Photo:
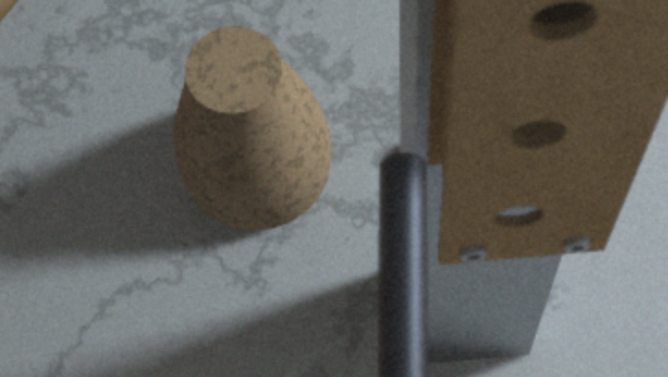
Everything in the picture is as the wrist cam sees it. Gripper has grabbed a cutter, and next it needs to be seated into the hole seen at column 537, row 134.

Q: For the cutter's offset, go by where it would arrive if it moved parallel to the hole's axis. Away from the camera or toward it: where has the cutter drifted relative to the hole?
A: Toward it
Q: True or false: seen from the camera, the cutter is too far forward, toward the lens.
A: True
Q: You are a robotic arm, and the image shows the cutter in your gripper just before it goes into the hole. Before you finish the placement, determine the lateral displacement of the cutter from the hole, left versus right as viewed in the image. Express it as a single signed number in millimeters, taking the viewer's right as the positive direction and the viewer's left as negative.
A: -17 mm
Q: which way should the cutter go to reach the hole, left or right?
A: right
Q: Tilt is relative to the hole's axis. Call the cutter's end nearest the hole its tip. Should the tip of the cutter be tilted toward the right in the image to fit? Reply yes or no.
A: no
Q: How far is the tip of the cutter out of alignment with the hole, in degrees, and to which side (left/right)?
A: 5 degrees, right
